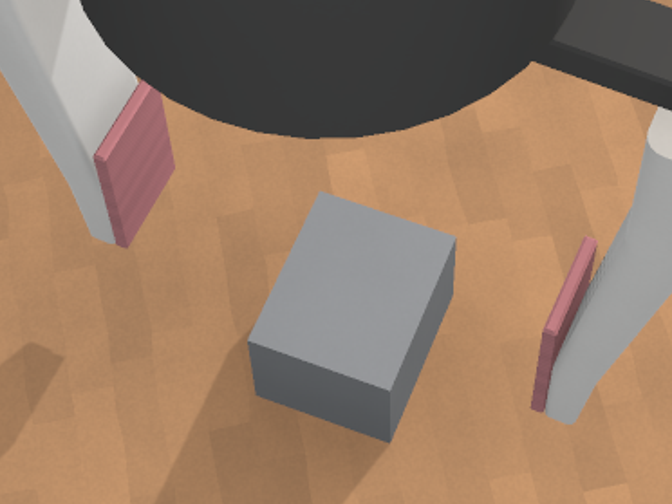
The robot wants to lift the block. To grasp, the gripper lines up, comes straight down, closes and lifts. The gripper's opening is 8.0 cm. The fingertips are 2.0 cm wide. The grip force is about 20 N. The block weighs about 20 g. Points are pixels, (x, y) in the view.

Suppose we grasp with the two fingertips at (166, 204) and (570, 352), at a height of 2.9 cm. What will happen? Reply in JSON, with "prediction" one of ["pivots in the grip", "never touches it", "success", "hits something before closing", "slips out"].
{"prediction": "never touches it"}
